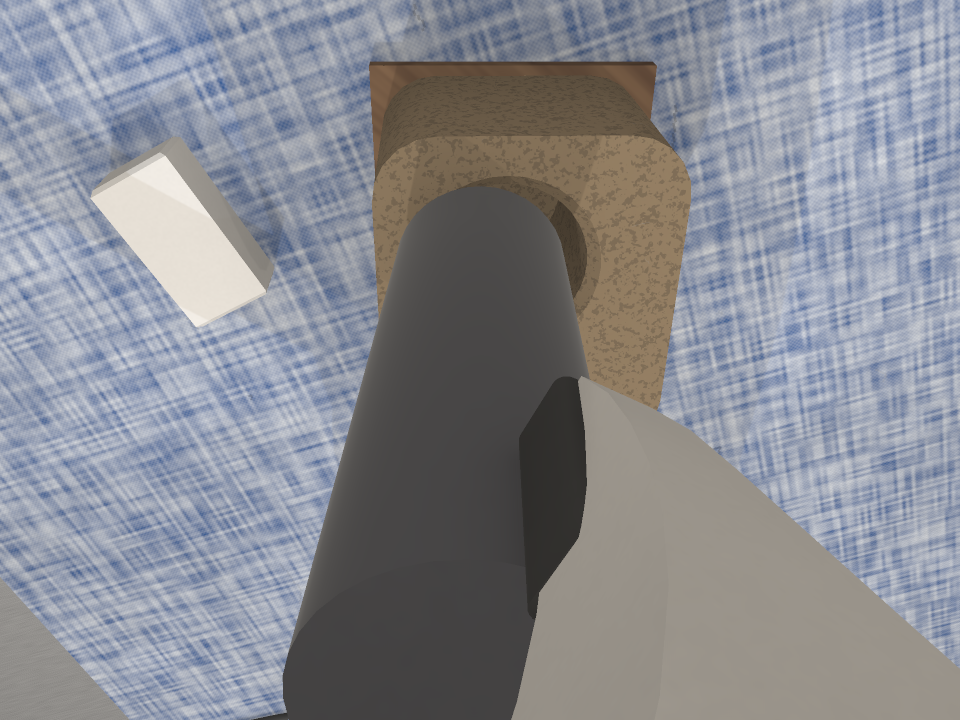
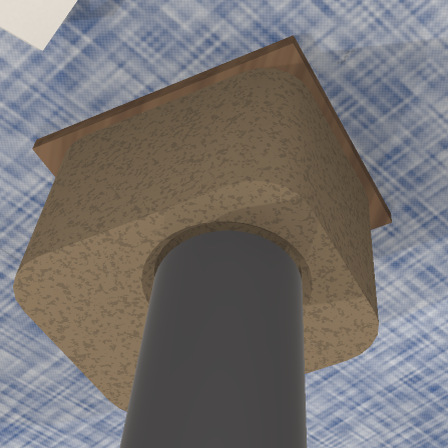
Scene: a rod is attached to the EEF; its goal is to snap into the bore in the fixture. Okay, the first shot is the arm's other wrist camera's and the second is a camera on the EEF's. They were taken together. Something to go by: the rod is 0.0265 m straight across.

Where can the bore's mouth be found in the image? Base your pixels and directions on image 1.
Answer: (505, 268)
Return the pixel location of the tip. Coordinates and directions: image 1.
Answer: (480, 268)
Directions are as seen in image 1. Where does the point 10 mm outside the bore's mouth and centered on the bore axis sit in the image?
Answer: (510, 296)
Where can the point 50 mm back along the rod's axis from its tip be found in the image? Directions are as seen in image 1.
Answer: (475, 448)
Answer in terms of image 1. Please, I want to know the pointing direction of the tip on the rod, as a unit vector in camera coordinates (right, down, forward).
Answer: [0.01, -0.47, 0.88]
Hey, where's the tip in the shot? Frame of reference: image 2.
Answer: (228, 289)
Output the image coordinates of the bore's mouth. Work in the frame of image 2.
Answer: (227, 285)
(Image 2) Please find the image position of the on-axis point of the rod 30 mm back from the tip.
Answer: (216, 426)
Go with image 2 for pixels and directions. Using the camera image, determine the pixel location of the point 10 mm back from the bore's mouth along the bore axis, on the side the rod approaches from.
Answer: (222, 326)
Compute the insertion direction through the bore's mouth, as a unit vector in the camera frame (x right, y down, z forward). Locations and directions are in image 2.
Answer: [-0.04, -0.54, 0.84]
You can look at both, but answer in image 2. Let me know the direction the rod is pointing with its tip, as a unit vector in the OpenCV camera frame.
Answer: [-0.07, -0.46, 0.88]
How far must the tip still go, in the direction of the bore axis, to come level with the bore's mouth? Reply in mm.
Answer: 6.5 mm
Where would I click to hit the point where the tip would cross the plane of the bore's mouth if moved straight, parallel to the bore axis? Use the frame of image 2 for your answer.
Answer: (231, 264)
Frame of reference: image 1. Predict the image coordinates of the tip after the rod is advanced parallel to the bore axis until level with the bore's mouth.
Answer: (478, 251)
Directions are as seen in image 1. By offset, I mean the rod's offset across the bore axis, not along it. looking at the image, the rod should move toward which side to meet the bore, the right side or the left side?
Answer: the right side
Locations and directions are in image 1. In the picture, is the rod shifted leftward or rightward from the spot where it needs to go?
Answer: It's shifted leftward.
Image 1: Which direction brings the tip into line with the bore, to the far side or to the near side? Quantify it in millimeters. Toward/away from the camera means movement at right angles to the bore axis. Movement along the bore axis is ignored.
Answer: Far side, 4.0 mm
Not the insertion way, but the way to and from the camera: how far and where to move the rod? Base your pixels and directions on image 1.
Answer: 4.0 mm farther from the camera
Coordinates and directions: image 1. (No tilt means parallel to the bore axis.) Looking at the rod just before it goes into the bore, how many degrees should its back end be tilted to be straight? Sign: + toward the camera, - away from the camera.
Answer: -4°
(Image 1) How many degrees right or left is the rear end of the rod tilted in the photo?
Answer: 3° left.
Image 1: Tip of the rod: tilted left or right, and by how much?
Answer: Right by 3°
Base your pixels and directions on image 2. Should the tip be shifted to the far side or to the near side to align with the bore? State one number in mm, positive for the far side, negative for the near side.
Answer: 5.6
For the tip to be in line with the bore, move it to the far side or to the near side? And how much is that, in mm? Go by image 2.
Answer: Far side, 5.6 mm
